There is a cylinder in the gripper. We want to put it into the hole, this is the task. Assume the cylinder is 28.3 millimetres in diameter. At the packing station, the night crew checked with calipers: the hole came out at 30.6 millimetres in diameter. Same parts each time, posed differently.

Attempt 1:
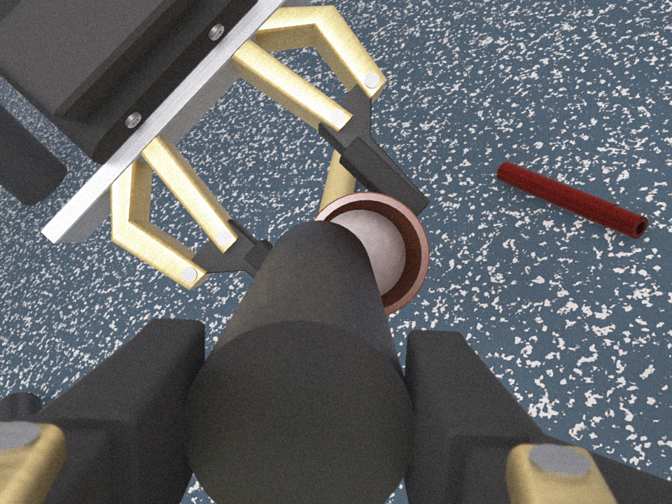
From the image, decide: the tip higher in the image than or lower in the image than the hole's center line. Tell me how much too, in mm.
Lower, 4 mm

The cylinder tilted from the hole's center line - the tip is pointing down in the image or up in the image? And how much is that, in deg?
Up, 10.7°
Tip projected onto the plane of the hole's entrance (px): (319, 271)
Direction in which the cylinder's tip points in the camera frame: [0.00, -0.18, 0.98]

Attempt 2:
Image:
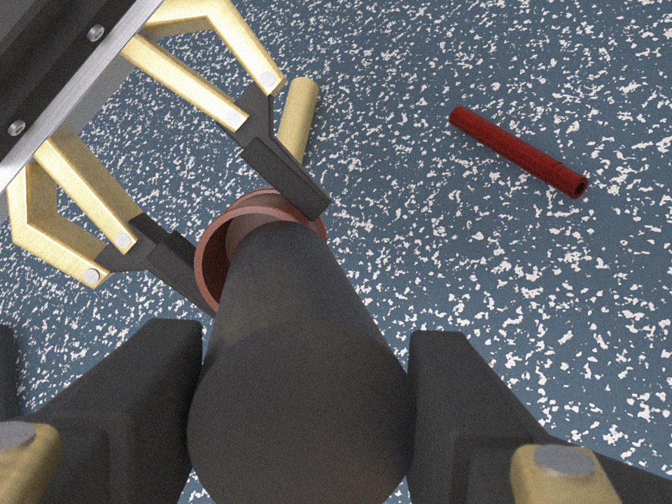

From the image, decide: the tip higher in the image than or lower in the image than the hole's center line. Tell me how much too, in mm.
0 mm

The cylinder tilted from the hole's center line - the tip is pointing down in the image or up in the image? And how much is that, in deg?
0.0°
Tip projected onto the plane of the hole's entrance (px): (284, 267)
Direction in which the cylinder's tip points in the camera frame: [-0.12, -0.18, 0.98]

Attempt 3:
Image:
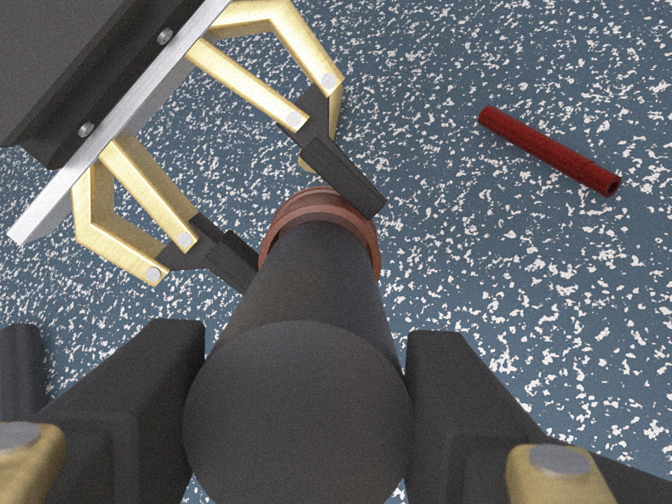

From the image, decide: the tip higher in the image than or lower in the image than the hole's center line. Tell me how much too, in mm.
0 mm

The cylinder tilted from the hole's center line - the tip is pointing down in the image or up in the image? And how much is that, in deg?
0.0°
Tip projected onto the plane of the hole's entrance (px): (319, 265)
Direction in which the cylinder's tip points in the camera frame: [0.00, -0.18, 0.98]

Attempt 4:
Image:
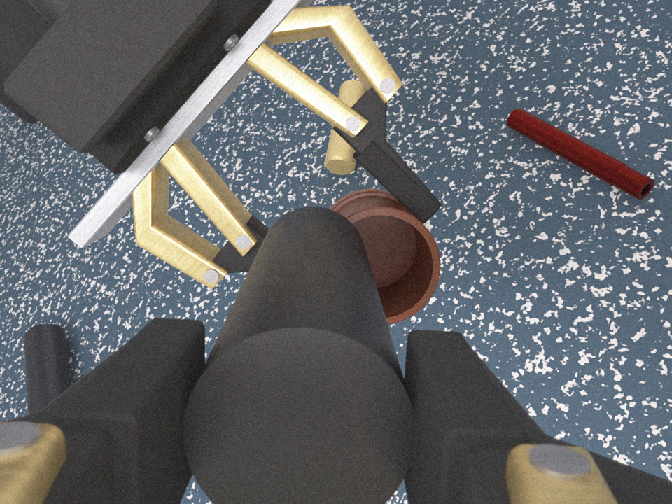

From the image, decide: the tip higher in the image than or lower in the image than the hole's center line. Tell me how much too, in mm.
Higher, 5 mm

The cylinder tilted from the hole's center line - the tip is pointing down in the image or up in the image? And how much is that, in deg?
Up, 2.8°
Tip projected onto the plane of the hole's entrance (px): (314, 250)
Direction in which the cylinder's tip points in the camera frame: [-0.02, -0.23, 0.97]

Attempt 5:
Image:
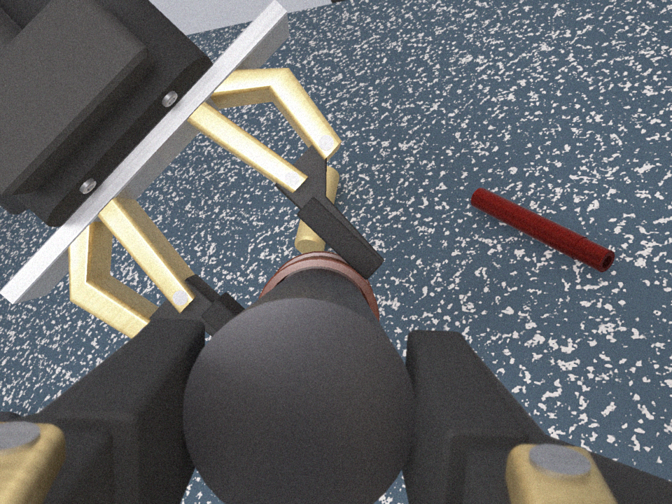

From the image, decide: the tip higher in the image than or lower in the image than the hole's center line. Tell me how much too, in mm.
Higher, 1 mm

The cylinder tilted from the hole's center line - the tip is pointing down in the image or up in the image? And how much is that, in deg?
0.0°
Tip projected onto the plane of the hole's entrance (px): (317, 318)
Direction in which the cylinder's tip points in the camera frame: [-0.01, -0.01, 1.00]
